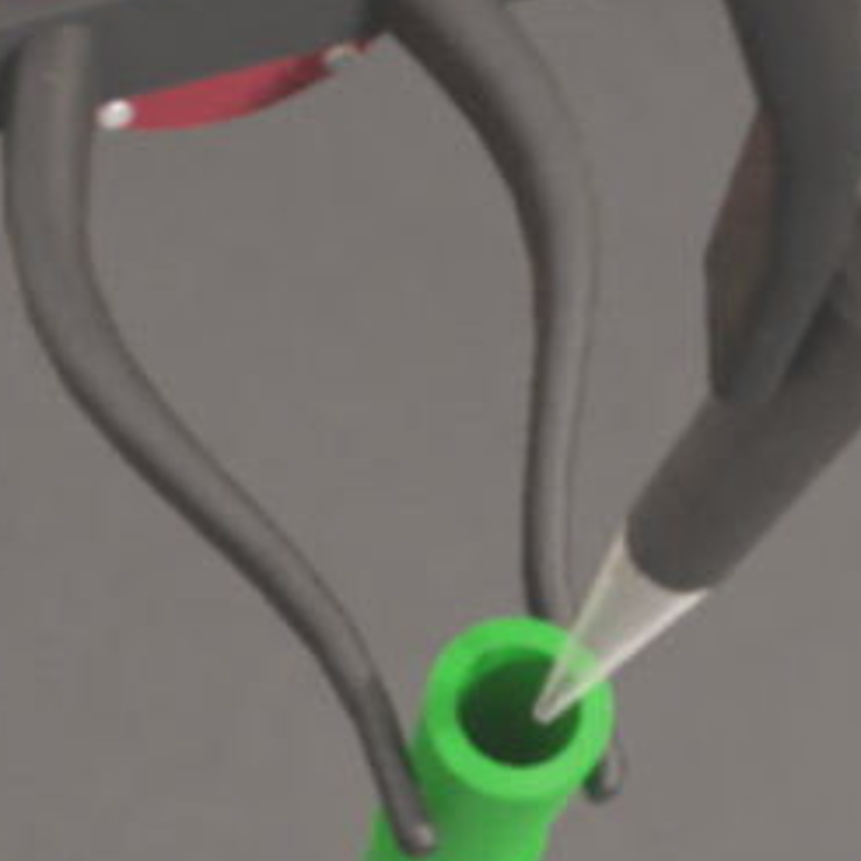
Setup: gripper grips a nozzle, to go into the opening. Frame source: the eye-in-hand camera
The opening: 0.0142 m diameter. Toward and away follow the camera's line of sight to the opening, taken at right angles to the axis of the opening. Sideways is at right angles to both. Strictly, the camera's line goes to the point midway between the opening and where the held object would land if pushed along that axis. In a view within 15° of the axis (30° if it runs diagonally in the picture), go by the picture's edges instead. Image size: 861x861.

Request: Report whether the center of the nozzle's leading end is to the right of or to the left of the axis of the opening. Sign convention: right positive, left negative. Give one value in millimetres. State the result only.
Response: 3
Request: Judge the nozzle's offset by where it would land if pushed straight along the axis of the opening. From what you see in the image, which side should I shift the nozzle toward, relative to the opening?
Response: The left
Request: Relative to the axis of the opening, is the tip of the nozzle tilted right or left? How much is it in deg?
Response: 3.1° left
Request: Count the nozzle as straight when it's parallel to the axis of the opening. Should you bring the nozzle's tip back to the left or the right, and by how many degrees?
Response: The right, 3.1°
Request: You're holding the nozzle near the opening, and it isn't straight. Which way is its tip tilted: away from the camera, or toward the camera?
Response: toward
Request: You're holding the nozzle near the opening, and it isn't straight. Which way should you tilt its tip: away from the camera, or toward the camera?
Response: away
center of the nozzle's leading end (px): (543,712)
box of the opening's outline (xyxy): [454, 644, 583, 769]
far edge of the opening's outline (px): (547,652)
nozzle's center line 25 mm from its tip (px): (597,644)
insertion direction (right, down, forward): [-0.05, 0.22, 0.97]
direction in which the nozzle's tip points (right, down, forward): [-0.12, 0.22, 0.97]
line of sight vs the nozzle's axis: 19.3°
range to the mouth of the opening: 20.3 cm
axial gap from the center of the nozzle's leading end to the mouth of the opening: 0 mm
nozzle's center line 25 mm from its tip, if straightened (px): (581,644)
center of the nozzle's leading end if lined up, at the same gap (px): (519,706)
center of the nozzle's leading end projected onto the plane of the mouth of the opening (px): (542,713)
